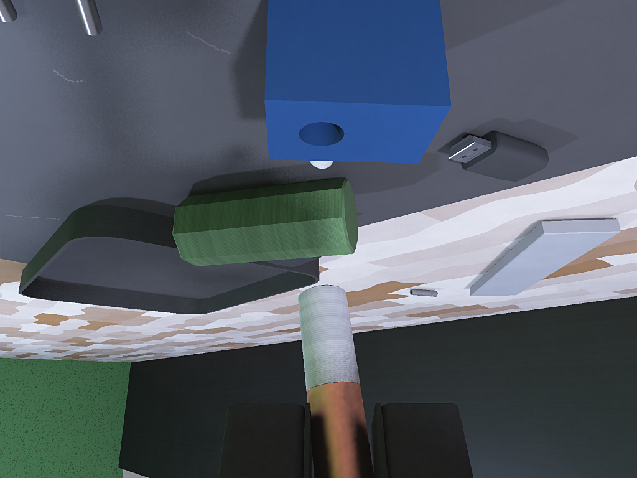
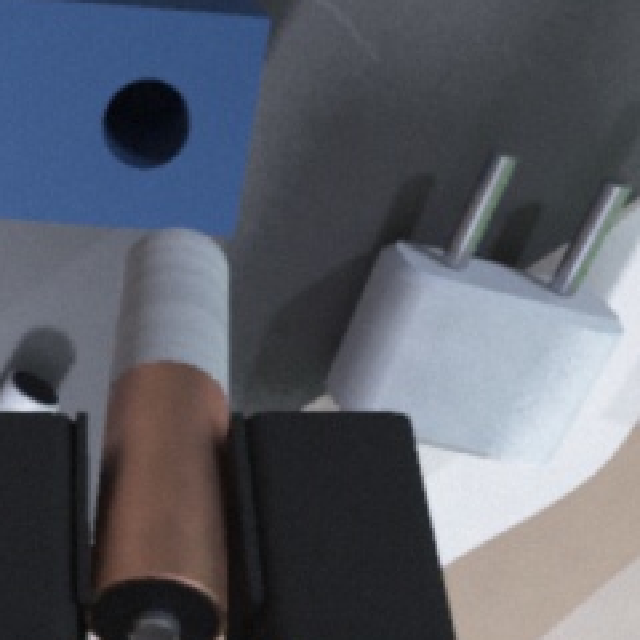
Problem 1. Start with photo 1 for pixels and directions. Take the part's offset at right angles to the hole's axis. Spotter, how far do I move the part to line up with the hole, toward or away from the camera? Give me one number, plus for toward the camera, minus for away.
-3.5 mm
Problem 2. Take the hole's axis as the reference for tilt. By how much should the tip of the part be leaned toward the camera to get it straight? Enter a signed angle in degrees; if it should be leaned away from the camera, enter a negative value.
14°
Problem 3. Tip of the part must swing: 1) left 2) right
2
